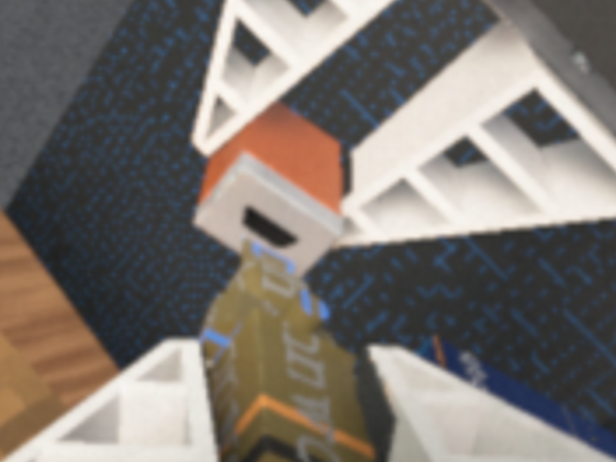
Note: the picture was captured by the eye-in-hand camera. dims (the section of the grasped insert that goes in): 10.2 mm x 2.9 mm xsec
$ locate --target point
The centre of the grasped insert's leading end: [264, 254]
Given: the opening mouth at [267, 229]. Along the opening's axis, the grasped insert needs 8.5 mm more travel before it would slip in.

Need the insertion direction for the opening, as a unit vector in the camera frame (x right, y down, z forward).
[0.20, -0.50, 0.85]
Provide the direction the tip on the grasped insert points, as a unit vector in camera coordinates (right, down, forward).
[0.10, -0.50, 0.86]
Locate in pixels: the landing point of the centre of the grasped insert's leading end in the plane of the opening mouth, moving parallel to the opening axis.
[266, 230]
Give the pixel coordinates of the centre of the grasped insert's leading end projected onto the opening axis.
[264, 253]
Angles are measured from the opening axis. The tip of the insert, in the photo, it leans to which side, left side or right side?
left
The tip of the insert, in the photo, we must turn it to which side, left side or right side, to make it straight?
right
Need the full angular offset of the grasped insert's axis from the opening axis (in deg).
6
